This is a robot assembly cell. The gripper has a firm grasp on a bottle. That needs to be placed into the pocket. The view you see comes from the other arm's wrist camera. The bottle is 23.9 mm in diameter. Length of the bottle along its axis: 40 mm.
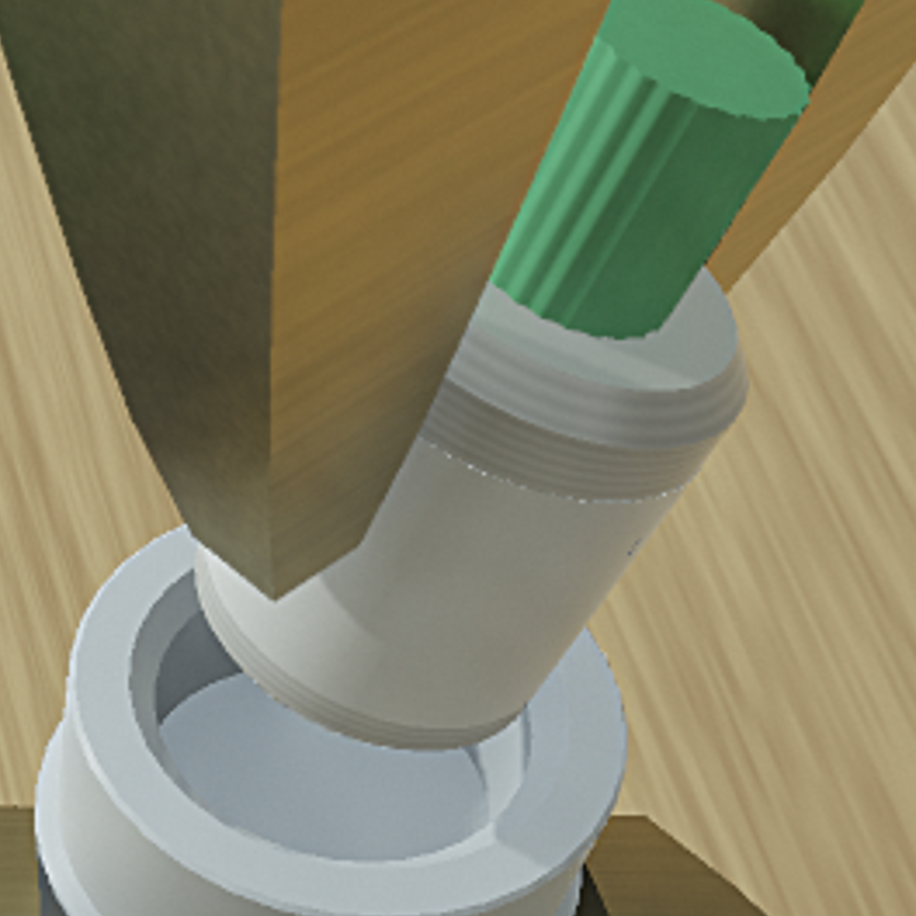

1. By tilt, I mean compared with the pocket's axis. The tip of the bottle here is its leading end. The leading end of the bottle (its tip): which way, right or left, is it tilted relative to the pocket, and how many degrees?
Left, 11°

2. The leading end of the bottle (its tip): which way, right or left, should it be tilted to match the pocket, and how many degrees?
Right, 11°

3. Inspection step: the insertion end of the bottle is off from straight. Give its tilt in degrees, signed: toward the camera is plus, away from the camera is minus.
6°

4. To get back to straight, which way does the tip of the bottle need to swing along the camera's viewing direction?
Away from the camera

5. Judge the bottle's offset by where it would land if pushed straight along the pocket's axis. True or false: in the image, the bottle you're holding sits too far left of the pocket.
True
